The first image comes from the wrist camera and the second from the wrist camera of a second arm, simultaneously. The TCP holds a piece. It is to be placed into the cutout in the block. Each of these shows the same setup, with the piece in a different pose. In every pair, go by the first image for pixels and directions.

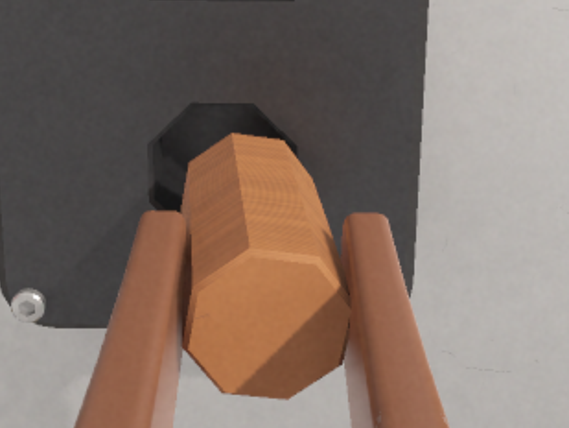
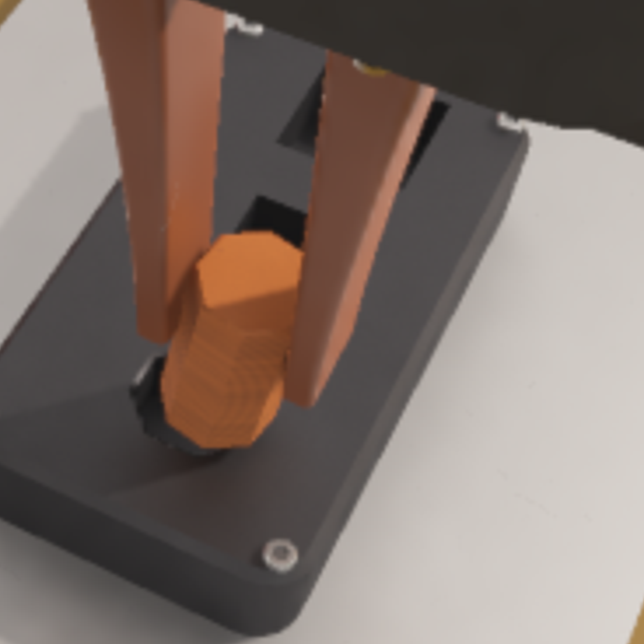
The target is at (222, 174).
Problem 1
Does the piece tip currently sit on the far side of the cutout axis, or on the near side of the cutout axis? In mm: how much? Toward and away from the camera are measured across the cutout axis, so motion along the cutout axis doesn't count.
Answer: Far side, 1.2 mm
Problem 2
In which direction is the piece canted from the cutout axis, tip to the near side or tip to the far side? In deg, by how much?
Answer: Near side, 2°
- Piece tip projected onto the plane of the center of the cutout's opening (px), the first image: (246, 184)
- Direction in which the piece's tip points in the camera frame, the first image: [-0.08, -0.29, 0.95]

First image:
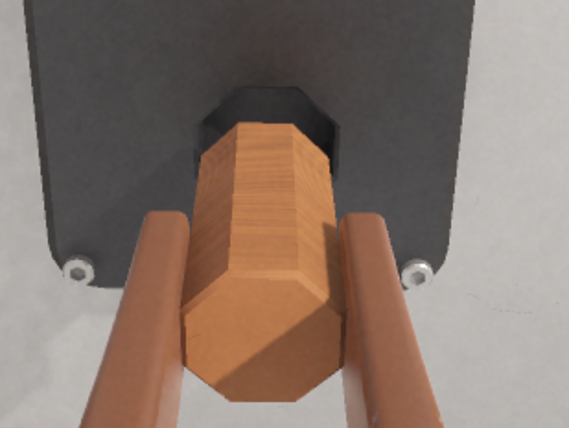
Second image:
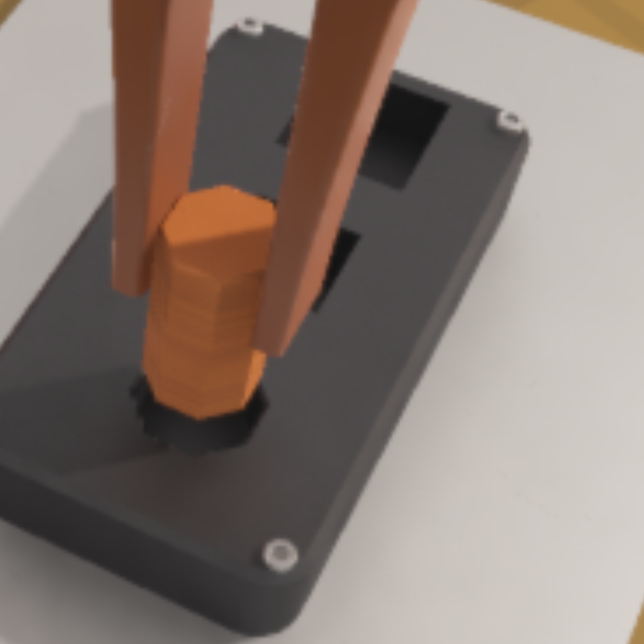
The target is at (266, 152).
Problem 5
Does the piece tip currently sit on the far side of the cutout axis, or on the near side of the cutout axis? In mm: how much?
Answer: Far side, 0.1 mm
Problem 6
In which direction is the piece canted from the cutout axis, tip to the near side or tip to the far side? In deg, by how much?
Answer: 0°
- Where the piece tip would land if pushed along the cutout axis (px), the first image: (264, 153)
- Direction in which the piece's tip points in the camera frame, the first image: [0.01, -0.40, 0.92]

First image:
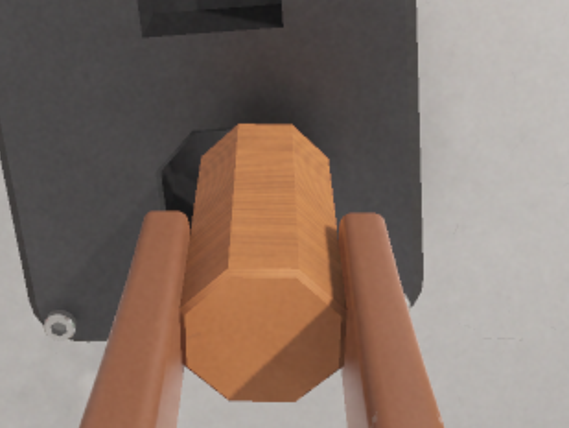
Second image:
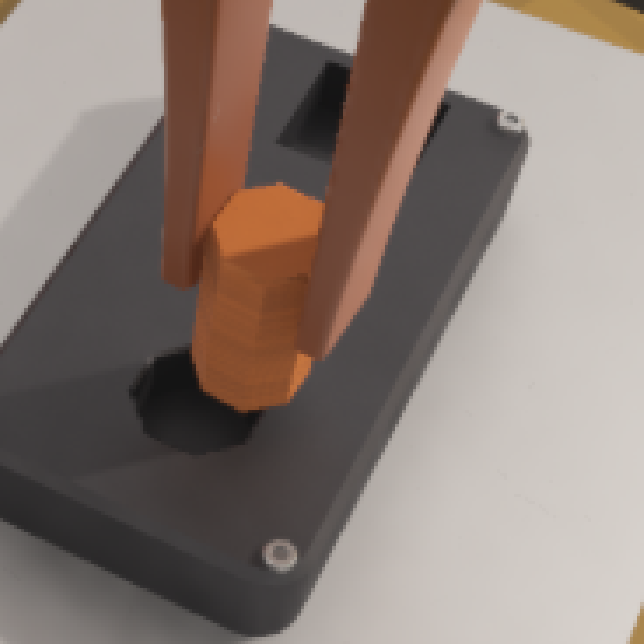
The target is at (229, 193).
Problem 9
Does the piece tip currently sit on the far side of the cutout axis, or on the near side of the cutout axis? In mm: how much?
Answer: Near side, 6.8 mm
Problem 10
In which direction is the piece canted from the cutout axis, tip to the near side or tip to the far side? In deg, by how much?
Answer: Near side, 3°
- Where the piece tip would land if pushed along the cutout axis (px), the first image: (265, 158)
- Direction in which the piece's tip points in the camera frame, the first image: [0.01, -0.39, 0.92]

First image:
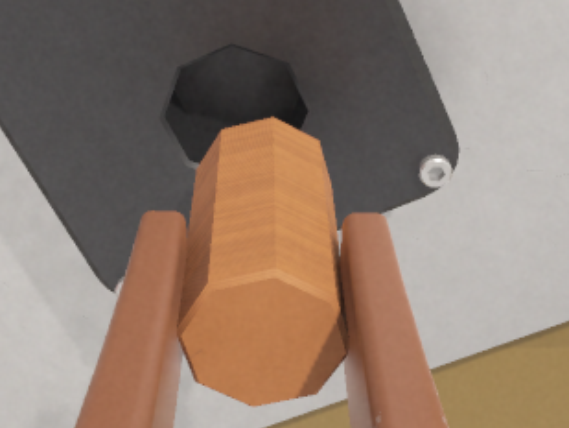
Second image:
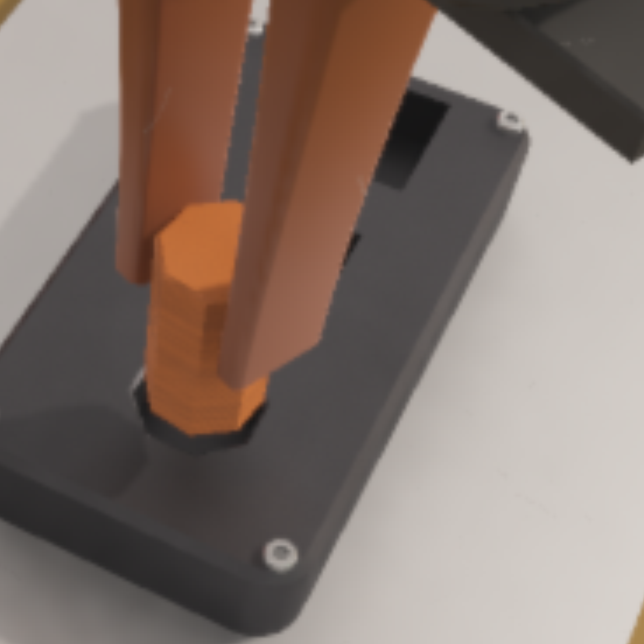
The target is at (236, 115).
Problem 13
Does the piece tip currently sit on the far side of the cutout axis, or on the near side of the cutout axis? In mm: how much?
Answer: Far side, 4.0 mm
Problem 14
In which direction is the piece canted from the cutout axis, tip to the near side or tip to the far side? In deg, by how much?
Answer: Near side, 2°
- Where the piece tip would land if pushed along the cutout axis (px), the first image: (264, 138)
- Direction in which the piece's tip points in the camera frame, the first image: [0.01, -0.42, 0.91]

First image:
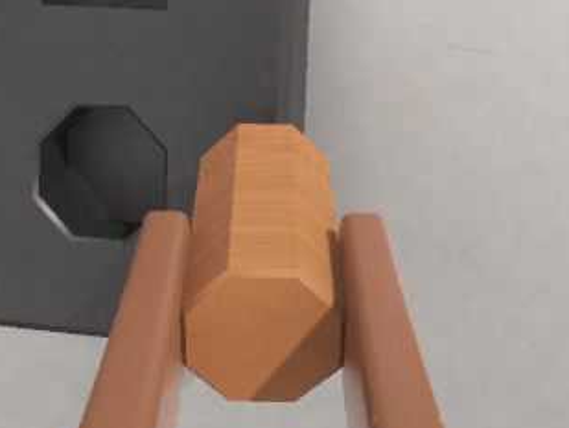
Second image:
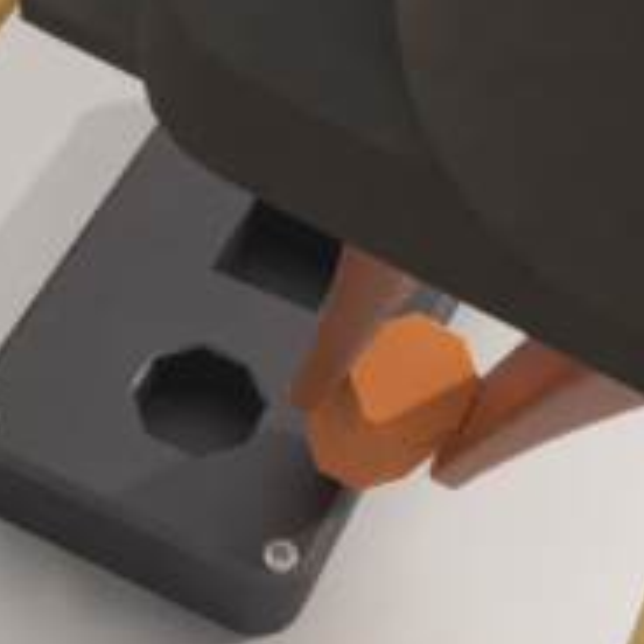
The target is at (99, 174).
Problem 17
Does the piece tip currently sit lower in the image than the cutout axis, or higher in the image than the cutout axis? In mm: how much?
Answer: Higher, 1.6 mm
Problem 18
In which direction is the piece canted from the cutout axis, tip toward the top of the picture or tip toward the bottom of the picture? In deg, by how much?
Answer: Up, 19°
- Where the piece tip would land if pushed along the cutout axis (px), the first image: (271, 170)
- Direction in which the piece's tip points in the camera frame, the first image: [0.01, -0.39, 0.92]
